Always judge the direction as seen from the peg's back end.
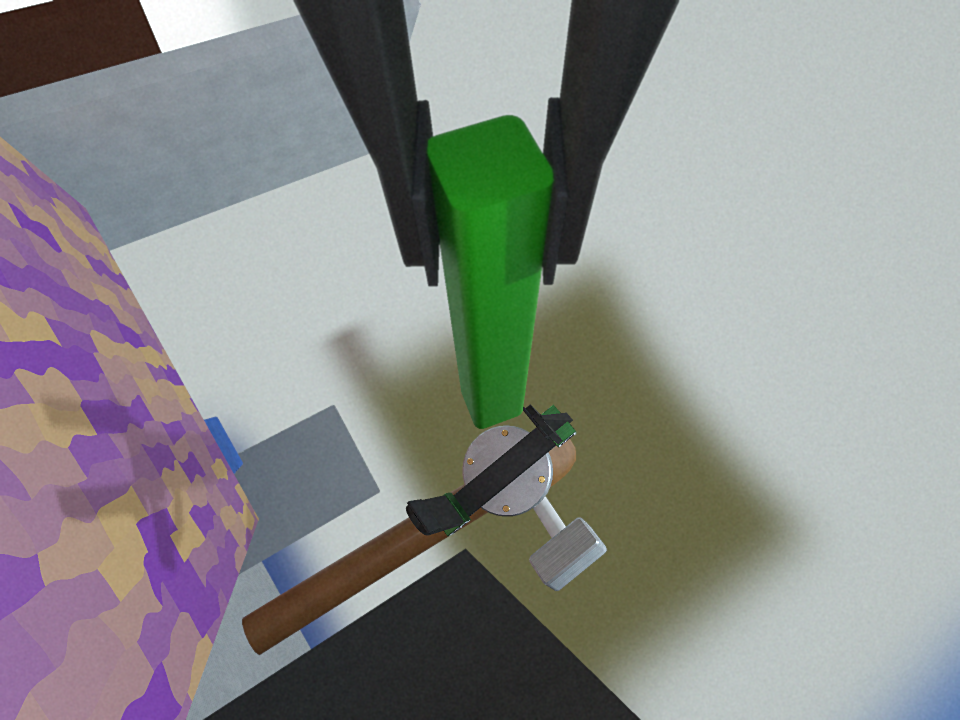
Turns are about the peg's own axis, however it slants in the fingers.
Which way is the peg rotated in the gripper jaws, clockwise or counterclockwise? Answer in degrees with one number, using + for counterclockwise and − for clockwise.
20.8
